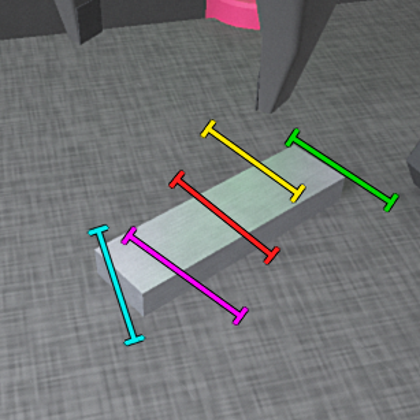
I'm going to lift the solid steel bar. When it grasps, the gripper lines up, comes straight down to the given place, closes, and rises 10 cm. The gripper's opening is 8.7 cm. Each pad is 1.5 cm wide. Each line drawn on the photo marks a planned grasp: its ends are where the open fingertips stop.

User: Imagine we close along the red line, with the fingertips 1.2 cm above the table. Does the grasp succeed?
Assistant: Yes.
